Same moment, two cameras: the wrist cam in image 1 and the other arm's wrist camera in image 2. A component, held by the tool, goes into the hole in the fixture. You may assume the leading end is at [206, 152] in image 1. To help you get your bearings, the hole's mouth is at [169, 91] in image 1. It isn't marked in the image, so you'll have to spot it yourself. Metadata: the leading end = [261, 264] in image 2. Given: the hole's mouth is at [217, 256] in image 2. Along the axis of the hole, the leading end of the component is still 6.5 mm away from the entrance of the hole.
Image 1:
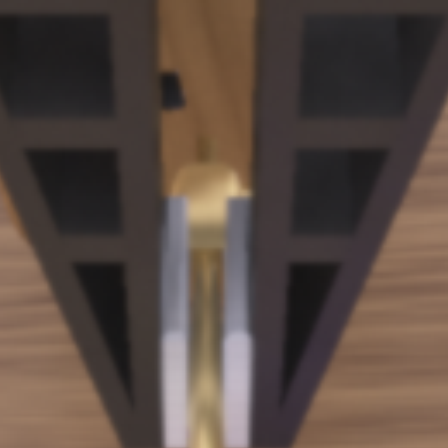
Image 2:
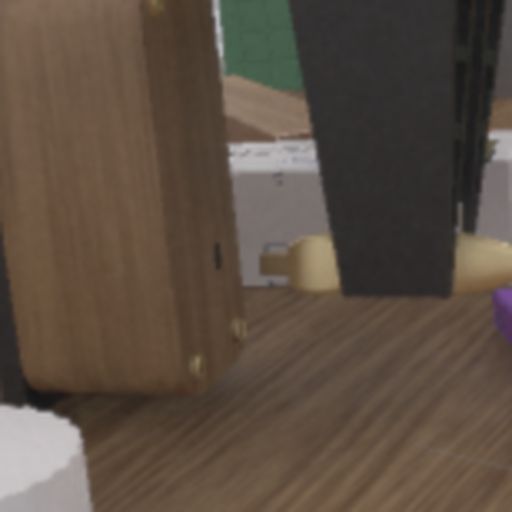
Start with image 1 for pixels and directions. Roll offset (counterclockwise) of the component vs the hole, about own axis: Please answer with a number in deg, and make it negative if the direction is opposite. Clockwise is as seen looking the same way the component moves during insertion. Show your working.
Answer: Across its leading end, its midline runs from [196, 152] to [216, 152]
Matched to the hole, that would run from [196, 153] to [216, 150]
So it's rolled about 11° clockwise
Final answer: -11

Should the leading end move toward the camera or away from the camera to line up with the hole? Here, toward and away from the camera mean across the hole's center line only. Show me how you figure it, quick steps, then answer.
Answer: Image 1: leading end at [206, 152], hole at [169, 91]
Image 2: leading end at [261, 264], hole at [217, 256]
Let g be the gap along the axis, d the offset away from image 1's camera, and s the offset to the right in image 1
s ≈ 3.6 mm
In image 1 it looks 5.3 mm out along the axis: 0.63 g + 0.78 d - 0.01 s = 5.3
In image 2 it looks 7.4 mm out along the axis: 0.93 g + 0.02 d + 0.37 s = 7.4
Solving: g = 6.5 mm, d = 1.6 mm
Final answer: toward

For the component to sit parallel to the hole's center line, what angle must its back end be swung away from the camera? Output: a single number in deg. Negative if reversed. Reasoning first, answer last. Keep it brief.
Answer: If it were straight, the component would be seen about 40° from end-on
It's seen about 40° from end-on
Its back end leans 40 - 40 = 0°
Final answer: 0

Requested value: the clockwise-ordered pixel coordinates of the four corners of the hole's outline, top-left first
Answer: [152, 73], [177, 69], [186, 107], [162, 111]

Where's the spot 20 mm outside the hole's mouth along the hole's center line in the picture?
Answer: [167, 238]

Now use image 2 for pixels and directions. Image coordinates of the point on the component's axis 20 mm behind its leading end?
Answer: [377, 264]

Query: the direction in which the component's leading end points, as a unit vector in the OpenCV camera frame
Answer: [-0.90, -0.02, 0.43]

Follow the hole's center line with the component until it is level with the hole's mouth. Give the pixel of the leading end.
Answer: [225, 264]

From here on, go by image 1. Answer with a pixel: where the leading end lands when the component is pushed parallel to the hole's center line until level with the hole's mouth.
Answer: [206, 105]
